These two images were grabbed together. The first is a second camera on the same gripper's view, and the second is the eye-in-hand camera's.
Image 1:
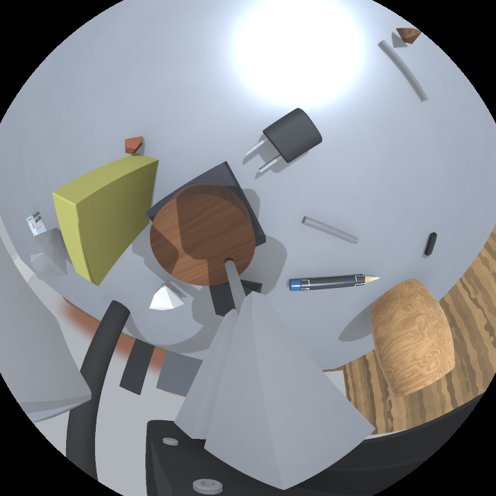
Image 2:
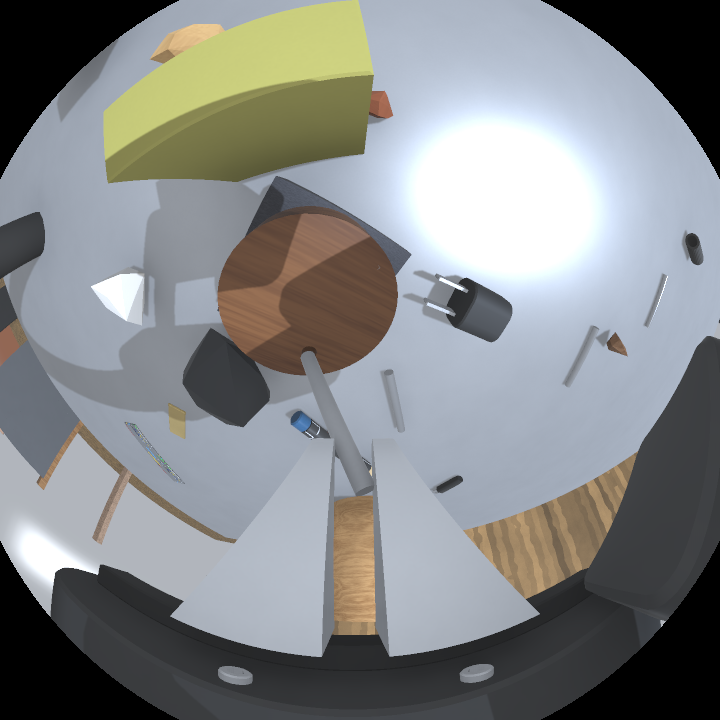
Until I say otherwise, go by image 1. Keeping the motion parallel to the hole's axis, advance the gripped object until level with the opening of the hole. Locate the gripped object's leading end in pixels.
(229, 262)
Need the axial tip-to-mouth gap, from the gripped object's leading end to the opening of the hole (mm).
2.0
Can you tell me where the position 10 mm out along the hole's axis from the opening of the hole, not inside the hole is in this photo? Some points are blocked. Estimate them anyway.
(229, 272)
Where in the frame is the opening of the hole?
(229, 261)
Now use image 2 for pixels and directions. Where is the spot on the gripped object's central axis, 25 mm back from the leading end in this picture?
(327, 406)
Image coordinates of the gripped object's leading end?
(307, 357)
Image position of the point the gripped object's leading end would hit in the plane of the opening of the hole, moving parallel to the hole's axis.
(307, 353)
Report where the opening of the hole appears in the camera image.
(309, 352)
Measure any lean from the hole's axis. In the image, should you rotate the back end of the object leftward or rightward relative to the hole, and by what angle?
Leftward, 14°
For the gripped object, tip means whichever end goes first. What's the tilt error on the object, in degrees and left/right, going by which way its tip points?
14° left
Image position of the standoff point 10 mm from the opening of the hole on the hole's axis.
(309, 370)
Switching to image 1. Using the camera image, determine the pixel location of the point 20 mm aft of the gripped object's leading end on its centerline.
(235, 282)
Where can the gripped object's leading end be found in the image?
(229, 264)
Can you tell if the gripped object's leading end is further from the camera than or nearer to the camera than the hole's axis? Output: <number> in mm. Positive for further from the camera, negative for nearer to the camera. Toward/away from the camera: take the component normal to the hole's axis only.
0.9
